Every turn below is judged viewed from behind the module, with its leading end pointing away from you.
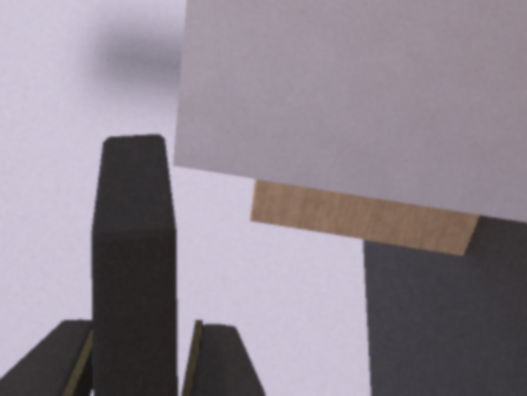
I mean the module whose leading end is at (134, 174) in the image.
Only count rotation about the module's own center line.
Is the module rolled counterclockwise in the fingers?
no

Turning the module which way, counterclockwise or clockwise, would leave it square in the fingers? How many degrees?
counterclockwise, 11 degrees
